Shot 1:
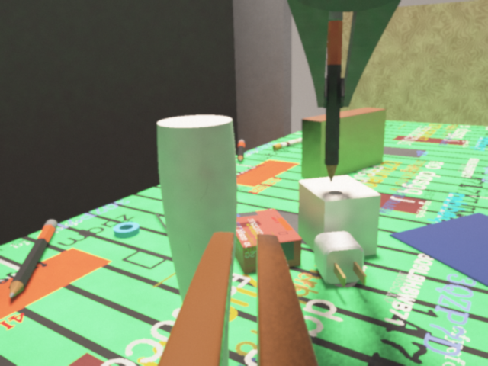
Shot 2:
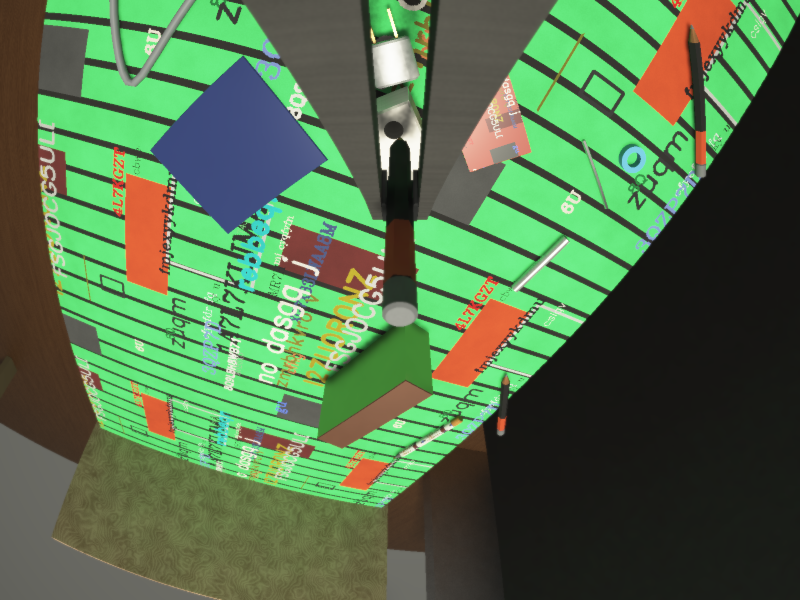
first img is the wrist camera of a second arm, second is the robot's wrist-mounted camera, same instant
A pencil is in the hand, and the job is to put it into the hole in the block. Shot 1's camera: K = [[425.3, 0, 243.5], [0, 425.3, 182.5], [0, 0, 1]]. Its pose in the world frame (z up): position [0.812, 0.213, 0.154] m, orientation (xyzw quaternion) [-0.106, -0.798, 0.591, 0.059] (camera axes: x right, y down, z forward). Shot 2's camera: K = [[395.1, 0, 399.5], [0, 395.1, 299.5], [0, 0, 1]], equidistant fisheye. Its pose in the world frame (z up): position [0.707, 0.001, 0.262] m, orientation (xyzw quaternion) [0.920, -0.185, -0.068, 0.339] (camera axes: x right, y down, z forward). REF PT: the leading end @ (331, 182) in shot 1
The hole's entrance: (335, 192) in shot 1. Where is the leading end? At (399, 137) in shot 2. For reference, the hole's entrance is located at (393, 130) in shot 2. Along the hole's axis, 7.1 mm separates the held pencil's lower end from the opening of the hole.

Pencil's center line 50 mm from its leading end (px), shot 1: (332, 111)
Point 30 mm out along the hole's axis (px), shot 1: (336, 151)
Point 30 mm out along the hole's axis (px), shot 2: (392, 147)
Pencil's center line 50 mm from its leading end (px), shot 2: (399, 184)
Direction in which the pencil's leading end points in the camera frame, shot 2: [0.00, -0.72, 0.69]
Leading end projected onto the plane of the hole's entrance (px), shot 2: (399, 134)
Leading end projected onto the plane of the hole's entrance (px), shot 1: (330, 191)
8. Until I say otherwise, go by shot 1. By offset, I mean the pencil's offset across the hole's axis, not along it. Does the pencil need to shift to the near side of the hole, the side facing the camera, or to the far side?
near
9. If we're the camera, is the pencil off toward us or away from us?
away from us
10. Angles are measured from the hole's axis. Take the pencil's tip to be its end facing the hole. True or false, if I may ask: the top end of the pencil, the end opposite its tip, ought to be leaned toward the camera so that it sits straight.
True
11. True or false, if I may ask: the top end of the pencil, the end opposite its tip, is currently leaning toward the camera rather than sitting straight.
False
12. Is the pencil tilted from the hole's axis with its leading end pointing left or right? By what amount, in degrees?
0°
